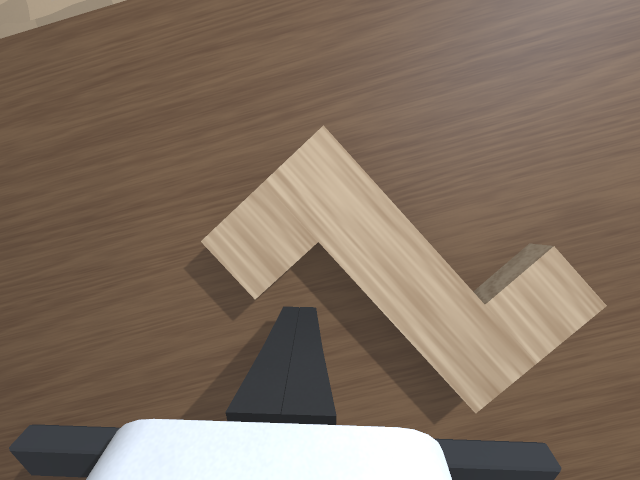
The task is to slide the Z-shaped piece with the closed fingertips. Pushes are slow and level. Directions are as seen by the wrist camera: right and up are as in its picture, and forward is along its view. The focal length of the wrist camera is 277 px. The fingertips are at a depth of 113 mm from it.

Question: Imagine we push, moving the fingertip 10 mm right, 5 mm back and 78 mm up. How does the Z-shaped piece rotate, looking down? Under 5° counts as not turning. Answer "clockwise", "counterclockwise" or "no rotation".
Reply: clockwise
